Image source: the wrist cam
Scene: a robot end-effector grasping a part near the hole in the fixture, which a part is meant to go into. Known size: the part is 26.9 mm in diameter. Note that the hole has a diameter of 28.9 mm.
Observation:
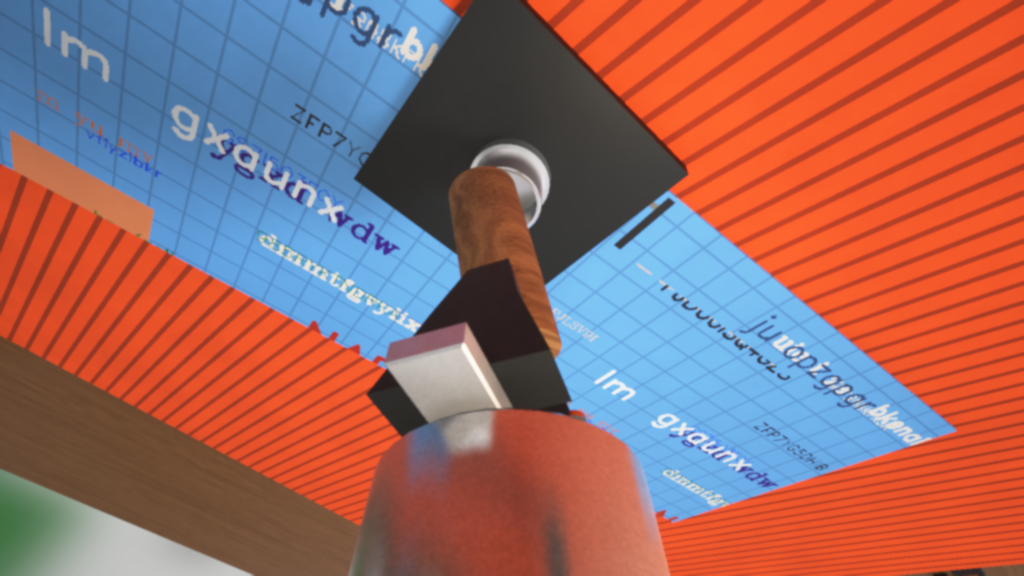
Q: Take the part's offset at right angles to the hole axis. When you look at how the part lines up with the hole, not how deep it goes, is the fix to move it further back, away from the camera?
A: Yes

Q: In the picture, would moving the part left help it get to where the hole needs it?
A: No

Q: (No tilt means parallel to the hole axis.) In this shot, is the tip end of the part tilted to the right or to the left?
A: It's tilted to the left.

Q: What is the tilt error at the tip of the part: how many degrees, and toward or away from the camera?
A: 4° toward the camera

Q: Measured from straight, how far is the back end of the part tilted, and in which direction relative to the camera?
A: 4°, away from the camera
